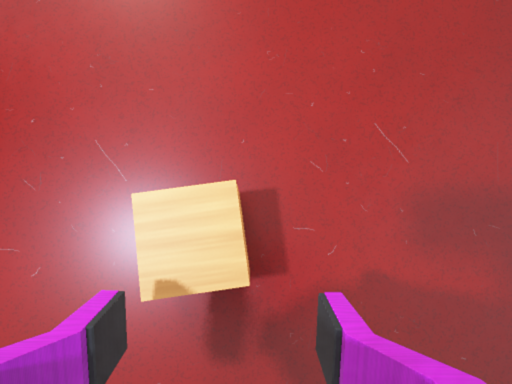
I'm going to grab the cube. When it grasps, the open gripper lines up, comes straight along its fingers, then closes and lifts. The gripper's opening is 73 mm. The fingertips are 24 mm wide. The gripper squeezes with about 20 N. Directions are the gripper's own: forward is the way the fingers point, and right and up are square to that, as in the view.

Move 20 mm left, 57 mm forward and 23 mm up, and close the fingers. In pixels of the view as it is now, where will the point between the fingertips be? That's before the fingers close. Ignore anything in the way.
(196, 225)

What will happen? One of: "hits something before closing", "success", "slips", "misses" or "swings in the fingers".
success

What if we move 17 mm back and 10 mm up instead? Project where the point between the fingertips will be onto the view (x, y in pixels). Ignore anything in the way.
(217, 319)

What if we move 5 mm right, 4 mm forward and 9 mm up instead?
(236, 294)

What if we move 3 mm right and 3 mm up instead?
(229, 313)

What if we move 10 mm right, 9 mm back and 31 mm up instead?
(249, 249)
